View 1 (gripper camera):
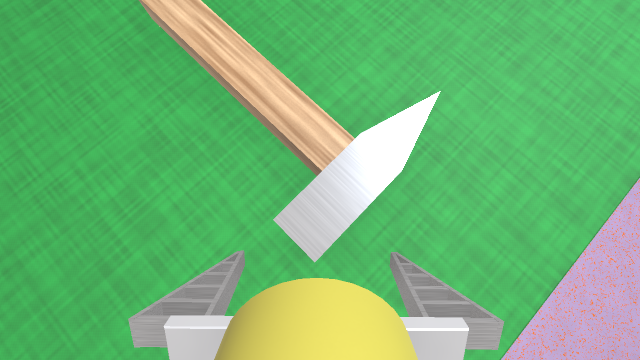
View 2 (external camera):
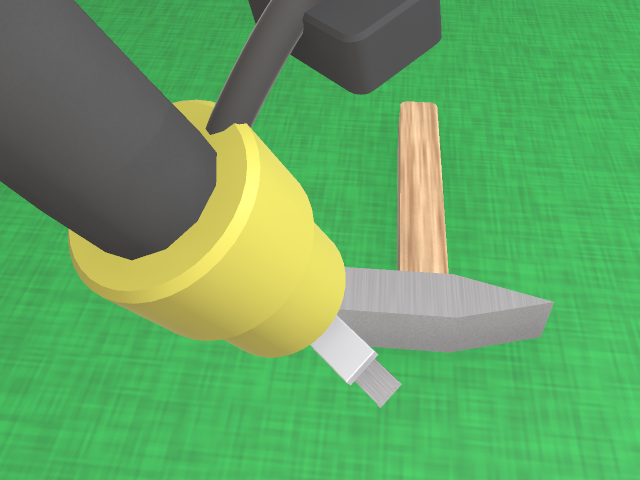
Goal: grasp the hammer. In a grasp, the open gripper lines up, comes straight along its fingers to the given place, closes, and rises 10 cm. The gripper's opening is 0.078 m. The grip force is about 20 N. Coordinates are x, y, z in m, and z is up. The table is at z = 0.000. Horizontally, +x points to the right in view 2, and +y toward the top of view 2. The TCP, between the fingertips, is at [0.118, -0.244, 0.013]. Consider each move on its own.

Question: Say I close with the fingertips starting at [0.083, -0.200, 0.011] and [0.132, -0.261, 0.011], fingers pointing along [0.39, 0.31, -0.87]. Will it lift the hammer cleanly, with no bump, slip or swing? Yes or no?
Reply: No

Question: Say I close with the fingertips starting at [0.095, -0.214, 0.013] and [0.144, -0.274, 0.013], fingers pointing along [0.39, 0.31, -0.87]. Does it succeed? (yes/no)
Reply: no

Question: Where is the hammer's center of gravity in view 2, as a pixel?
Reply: [416, 297]
